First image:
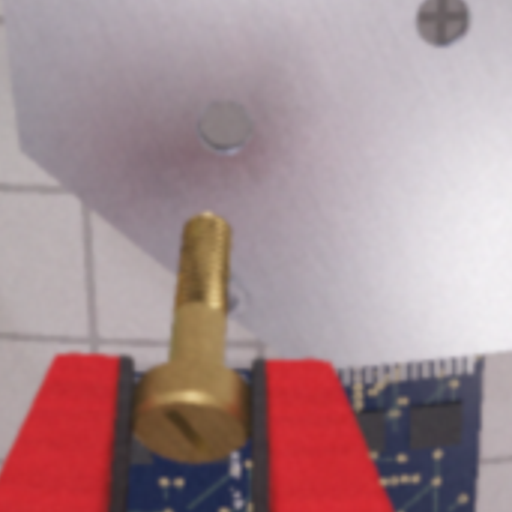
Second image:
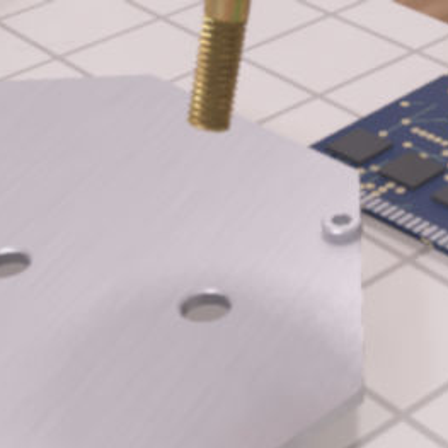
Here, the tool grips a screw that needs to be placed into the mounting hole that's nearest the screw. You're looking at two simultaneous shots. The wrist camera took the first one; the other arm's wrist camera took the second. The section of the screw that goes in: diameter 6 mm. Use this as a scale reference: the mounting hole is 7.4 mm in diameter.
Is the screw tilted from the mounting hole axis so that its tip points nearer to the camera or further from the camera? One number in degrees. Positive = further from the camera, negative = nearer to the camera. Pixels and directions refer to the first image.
-18.9
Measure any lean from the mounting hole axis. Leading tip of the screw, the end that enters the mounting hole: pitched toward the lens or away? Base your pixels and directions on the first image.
Toward the lens
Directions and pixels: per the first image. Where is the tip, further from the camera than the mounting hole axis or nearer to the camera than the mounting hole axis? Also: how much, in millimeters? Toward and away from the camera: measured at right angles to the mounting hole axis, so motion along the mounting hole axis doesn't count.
4.1 mm further
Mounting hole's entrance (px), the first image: (224, 127)
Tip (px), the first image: (207, 230)
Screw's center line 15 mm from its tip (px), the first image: (199, 323)
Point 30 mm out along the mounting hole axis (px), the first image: (218, 204)
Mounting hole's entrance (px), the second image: (205, 305)
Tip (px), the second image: (208, 125)
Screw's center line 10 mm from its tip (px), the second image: (220, 50)
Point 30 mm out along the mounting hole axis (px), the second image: (175, 121)
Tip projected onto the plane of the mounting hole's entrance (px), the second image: (232, 297)
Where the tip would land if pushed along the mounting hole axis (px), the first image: (215, 153)
